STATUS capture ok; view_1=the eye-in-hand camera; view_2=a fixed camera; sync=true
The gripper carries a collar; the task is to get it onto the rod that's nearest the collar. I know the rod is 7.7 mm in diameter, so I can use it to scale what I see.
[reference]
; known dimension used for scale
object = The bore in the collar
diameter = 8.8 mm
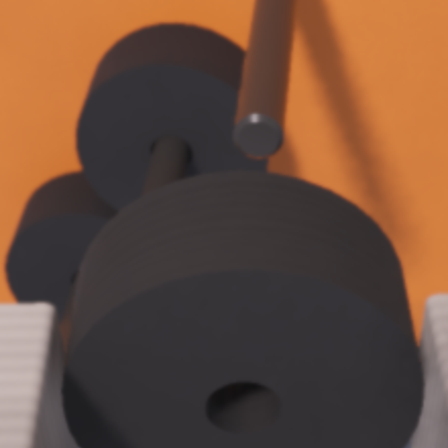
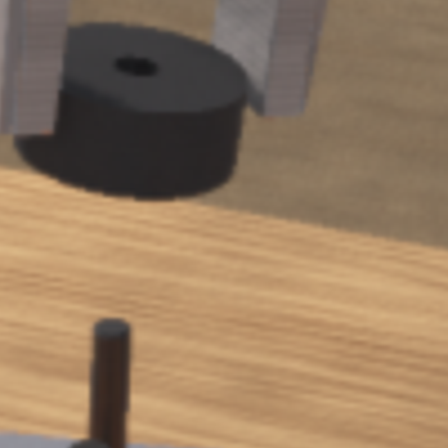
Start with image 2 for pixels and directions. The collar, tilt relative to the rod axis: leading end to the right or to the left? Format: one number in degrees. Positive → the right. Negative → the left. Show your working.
Leading end at (124, 153)
10 mm back along its center line: (131, 102)
If it were straight, that would be at (126, 103)
The difference has a component of 4.8 px to the right
At about 5.54 px/mm, that's 4.8 / 5.54 = 0.9 mm
Its tail end leans asin(0.9 / 10) = 5° that way, so its leading end points to the left
=> -5

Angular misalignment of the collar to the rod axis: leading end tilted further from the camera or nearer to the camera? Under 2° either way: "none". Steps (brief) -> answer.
If it were straight, the collar would be seen about 63° from end-on
It's seen about 66° from end-on
Its tail end leans 66 - 63 = 3° further from the camera, so its leading end points nearer to the camera
=> Nearer
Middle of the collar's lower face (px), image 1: (241, 306)
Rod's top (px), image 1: (258, 139)
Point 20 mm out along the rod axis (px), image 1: (247, 222)
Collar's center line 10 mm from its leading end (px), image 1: (242, 363)
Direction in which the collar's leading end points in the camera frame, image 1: [-0.02, -0.73, 0.69]
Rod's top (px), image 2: (112, 325)
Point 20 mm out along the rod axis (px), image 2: (116, 231)
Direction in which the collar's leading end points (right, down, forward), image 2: [-0.12, 0.91, 0.40]
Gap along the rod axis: 36.3 mm
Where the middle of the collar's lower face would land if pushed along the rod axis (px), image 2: (116, 325)
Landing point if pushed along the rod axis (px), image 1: (261, 142)
